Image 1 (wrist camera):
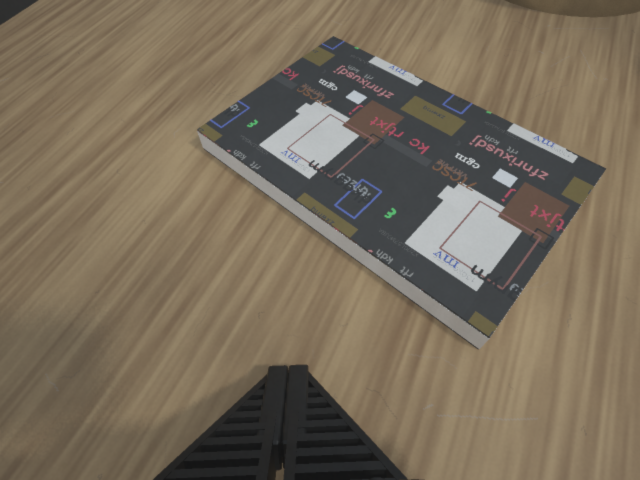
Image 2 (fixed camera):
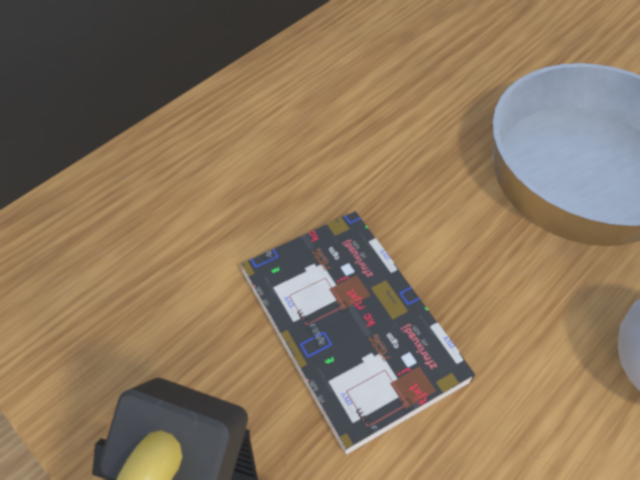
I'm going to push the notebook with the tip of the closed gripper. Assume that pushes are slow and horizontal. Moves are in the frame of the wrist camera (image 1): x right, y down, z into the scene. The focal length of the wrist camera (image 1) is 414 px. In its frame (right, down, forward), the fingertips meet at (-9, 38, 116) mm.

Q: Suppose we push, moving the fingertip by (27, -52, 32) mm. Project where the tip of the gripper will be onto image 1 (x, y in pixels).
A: (371, 202)

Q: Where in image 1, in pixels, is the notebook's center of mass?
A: (389, 158)

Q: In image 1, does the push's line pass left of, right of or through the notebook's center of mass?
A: Through it

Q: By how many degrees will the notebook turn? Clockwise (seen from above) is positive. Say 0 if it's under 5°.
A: 0

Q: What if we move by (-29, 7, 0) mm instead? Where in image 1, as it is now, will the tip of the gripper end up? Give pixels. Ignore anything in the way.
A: (187, 401)

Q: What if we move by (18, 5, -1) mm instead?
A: (353, 394)
